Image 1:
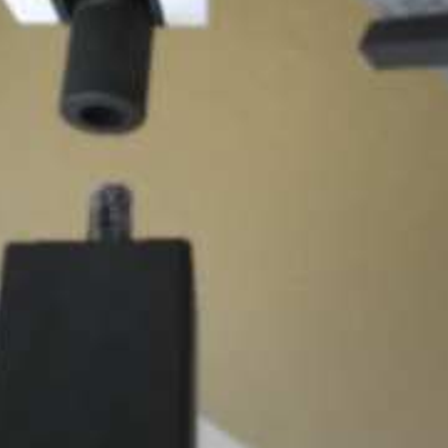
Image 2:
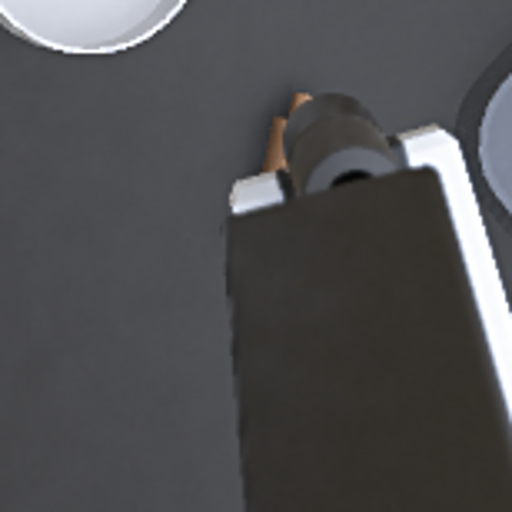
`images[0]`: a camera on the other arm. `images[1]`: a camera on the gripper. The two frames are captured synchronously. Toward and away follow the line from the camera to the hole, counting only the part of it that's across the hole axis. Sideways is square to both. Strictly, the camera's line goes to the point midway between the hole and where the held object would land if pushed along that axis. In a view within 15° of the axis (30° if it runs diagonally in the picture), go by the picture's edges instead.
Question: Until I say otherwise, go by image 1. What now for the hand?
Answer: Tilt the grasped leg's rear end 11 degrees away from the camera, pivoting on its leading end. Shift the grasped leg 2.6 mm left. Then guide it straight in.
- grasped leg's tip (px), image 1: (112, 194)
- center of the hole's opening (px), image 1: (102, 116)
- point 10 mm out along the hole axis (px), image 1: (94, 183)
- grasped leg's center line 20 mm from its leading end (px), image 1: (103, 332)
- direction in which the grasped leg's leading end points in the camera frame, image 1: [-0.01, -0.75, 0.66]
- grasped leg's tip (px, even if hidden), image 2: (342, 224)
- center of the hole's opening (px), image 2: (355, 198)
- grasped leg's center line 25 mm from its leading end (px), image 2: (364, 339)
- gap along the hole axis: 11.1 mm
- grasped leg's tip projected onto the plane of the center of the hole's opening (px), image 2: (331, 198)
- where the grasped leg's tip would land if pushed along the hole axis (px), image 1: (120, 120)
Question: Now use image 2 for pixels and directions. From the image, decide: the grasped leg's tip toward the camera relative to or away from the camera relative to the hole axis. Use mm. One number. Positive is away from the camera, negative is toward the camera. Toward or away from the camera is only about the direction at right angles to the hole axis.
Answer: -1.1
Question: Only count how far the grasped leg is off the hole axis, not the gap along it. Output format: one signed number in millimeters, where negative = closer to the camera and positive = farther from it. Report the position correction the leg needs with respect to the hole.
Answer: 1.1
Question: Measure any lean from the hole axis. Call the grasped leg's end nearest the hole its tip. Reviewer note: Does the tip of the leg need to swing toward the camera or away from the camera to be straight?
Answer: The tip needs to swing 10° away from the camera.
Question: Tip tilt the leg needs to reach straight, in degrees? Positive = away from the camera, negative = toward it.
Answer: +10°
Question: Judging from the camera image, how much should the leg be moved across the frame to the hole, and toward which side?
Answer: 2.4 mm toward the right
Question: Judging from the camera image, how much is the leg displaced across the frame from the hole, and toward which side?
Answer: 2.4 mm toward the left
